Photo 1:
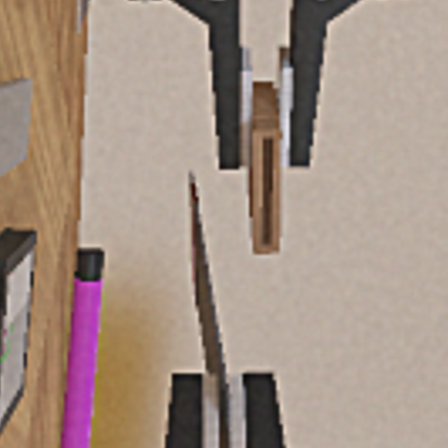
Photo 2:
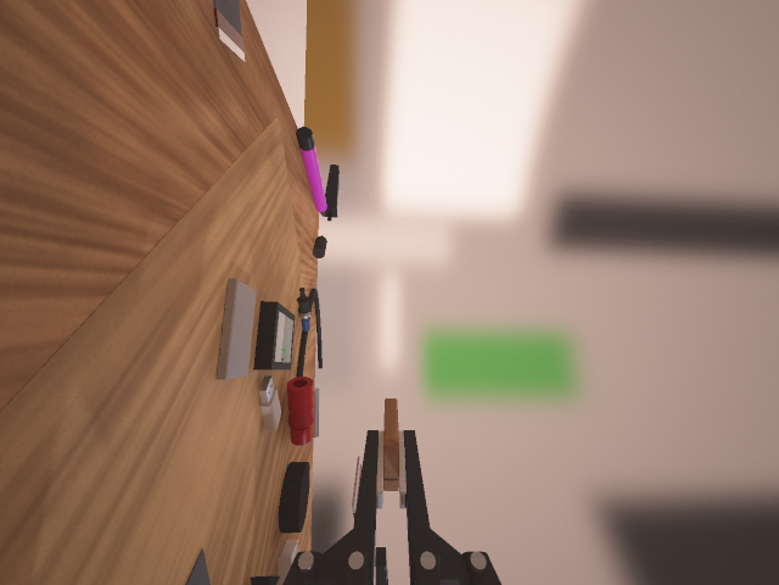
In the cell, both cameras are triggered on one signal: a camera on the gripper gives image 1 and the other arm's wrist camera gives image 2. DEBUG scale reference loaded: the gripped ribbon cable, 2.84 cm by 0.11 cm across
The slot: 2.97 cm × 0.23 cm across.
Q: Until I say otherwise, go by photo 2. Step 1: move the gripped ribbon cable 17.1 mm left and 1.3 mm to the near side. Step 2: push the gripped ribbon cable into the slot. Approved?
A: Not yet. That move goes the wrong way. Swing the gripped ribbon cable's rear end 7° left and 3° to the near side, pivoting on its leading end. Move the gripped ribbon cable 17.1 mm right and 1.3 mm to the near side. Then guide it straight in.
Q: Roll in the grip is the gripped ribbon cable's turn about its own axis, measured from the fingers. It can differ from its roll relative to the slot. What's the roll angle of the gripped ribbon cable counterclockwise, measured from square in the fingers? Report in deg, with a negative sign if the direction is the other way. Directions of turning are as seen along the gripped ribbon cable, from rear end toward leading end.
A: 0
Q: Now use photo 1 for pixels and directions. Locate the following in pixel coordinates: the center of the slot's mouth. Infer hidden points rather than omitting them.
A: [267, 193]
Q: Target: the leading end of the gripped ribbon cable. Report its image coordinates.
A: [192, 223]
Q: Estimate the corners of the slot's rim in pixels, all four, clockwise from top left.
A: [262, 138], [272, 138], [271, 246], [261, 246]
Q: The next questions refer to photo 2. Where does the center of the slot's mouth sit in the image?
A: [391, 461]
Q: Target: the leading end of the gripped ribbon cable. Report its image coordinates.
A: [356, 478]
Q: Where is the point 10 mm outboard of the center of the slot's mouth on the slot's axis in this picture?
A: [391, 479]
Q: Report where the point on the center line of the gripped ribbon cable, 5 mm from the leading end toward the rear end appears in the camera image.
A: [357, 486]
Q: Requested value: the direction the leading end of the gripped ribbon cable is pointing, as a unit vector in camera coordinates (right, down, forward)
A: [-0.12, -0.96, -0.26]
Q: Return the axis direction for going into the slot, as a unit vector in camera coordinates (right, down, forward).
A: [0.00, -0.98, -0.21]
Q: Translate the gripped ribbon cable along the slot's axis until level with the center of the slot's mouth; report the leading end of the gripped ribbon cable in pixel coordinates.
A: [355, 460]
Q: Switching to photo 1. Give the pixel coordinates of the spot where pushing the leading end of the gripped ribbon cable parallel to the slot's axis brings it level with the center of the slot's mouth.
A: [193, 196]
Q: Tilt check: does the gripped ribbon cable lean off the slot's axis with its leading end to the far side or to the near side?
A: near side
